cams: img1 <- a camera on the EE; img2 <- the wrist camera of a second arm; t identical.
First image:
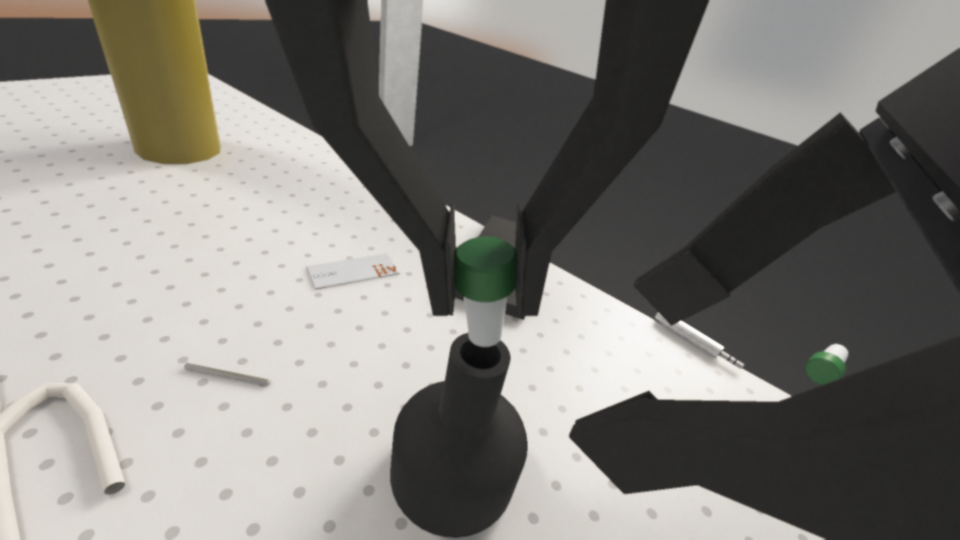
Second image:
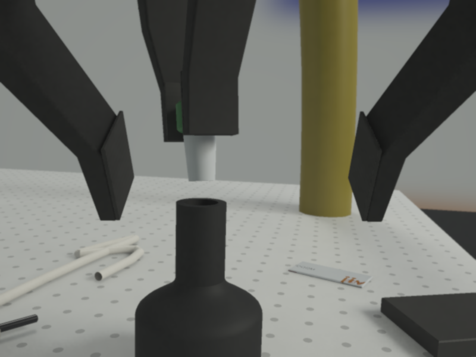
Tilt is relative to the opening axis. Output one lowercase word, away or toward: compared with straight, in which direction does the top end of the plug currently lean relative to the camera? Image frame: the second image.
away
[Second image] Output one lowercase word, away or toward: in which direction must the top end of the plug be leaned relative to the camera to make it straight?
toward
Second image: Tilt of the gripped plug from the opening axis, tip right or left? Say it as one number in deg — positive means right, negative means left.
4
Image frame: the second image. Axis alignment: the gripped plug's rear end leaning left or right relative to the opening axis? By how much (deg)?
left, 4°
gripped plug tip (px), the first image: [485, 334]
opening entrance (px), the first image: [480, 353]
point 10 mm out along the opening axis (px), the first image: [485, 331]
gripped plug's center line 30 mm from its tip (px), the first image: [485, 255]
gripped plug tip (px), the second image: [201, 180]
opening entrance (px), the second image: [201, 202]
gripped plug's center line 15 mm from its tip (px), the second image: [200, 142]
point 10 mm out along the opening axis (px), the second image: [201, 177]
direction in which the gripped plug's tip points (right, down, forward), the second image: [0.05, 1.00, -0.01]
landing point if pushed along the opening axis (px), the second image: [201, 202]
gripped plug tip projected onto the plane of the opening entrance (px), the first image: [480, 353]
